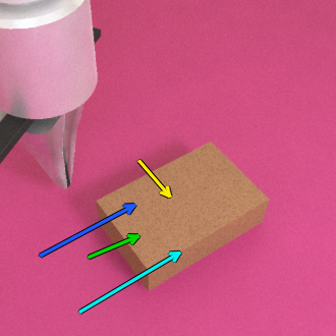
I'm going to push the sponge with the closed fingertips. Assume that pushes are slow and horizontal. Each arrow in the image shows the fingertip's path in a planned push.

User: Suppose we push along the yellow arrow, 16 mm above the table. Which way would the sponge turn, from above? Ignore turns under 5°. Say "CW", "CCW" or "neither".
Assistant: neither
